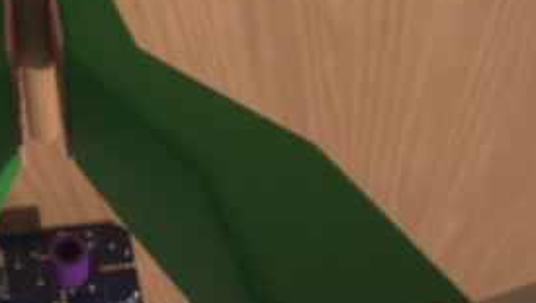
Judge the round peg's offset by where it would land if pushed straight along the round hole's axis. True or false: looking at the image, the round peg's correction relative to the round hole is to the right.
True
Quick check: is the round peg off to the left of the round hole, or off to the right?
It's off to the left.
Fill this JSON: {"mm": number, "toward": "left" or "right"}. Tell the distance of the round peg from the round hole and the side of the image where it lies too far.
{"mm": 2.6, "toward": "left"}
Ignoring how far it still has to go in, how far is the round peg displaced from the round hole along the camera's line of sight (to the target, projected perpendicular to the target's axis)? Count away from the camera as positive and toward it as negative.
+3.2 mm
